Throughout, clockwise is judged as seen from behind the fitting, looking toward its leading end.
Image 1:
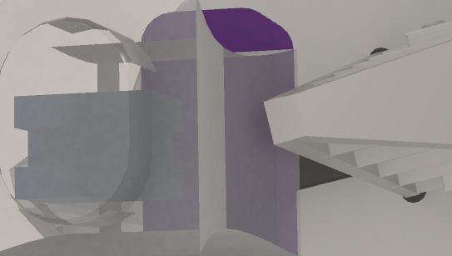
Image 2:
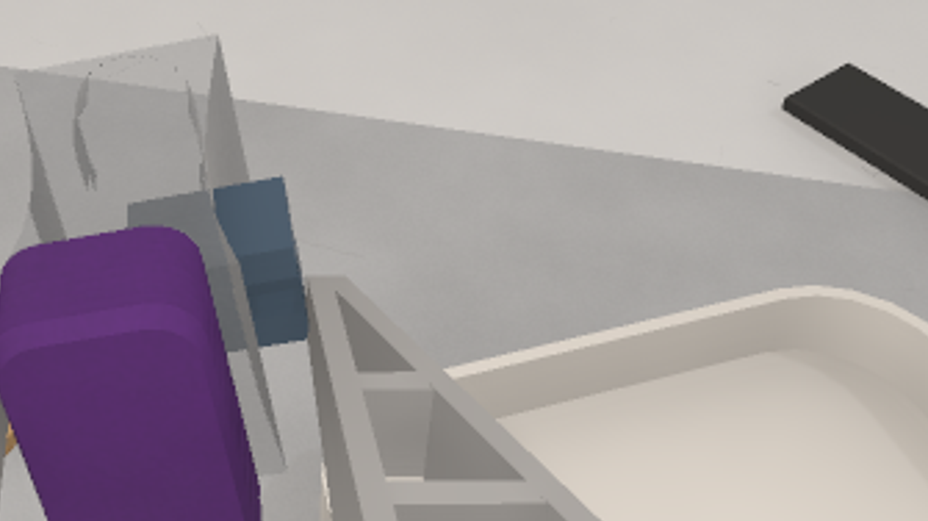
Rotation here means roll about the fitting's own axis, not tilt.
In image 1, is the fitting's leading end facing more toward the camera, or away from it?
toward
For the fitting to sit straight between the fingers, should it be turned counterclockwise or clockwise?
clockwise
